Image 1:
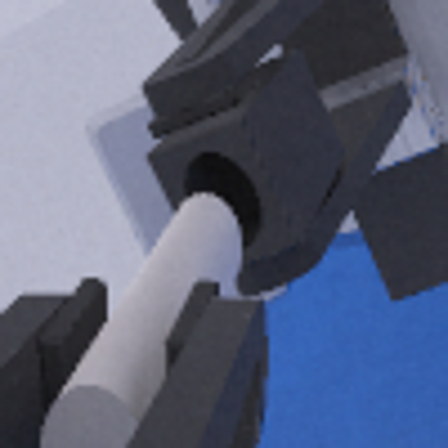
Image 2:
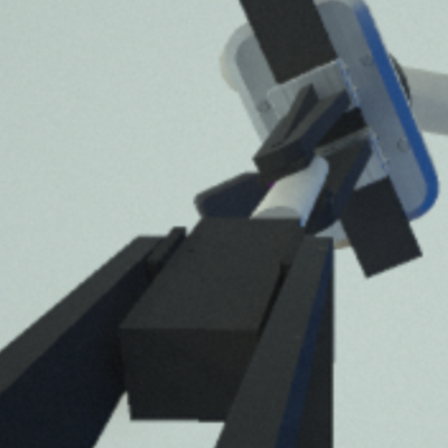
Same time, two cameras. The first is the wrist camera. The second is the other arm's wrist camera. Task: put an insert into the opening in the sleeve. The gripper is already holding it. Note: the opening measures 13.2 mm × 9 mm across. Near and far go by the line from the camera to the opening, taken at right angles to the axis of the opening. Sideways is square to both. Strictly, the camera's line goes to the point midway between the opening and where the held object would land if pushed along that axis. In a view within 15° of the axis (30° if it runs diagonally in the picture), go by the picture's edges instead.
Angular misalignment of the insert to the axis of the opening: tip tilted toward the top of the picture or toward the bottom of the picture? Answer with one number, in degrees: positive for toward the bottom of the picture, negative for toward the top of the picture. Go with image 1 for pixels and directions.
+1

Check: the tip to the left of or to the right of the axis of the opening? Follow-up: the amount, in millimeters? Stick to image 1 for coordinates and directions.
Right, 0.4 mm

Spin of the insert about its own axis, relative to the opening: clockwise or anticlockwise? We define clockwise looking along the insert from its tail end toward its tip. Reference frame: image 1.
Clockwise

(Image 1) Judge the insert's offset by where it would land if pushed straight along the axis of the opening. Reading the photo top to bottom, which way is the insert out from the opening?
Toward the bottom

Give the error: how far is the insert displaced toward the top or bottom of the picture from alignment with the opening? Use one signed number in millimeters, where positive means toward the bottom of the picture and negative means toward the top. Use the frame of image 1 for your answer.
+1.7 mm
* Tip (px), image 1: [206, 246]
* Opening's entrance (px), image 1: [223, 201]
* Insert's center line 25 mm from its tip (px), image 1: [169, 315]
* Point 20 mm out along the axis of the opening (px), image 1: [188, 250]
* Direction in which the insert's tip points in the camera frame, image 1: [0.03, -0.36, 0.93]
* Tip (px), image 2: [272, 229]
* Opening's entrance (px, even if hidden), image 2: [253, 252]
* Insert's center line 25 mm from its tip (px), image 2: [289, 201]
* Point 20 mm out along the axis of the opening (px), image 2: [269, 219]
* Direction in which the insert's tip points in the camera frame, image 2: [-0.03, 0.31, -0.95]
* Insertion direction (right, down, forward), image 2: [-0.03, 0.37, -0.93]
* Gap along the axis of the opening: 12.9 mm
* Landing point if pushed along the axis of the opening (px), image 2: [262, 251]
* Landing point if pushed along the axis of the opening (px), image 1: [227, 214]
